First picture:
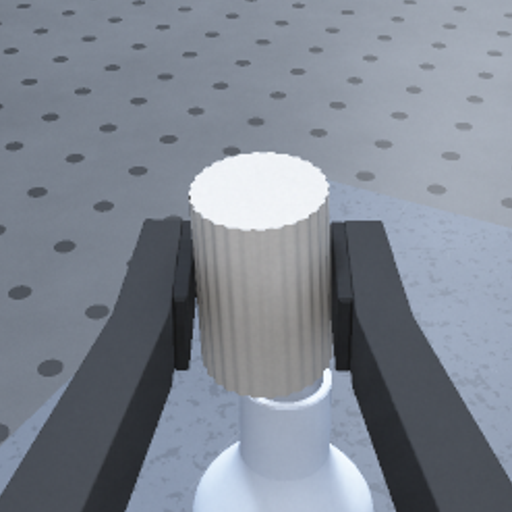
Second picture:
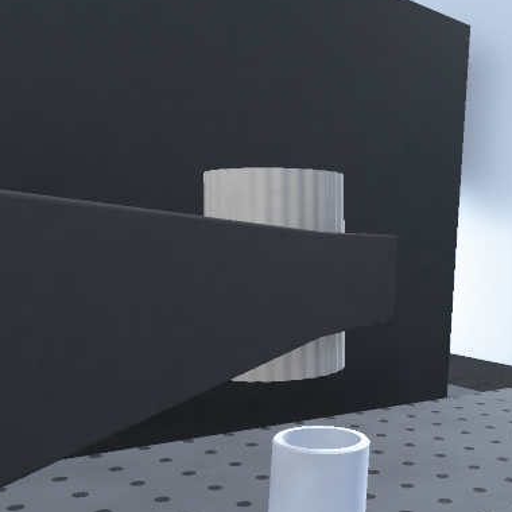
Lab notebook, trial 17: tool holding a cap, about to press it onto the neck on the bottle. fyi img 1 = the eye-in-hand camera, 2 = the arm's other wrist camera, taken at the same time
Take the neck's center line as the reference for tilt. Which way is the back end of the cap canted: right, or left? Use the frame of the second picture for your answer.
It's canted left.
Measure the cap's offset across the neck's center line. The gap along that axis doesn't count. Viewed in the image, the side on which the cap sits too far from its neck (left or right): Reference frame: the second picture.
Left
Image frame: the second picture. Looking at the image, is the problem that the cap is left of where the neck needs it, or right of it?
It's left of it.
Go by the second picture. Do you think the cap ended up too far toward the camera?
Yes
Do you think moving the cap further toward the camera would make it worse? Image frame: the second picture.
Yes
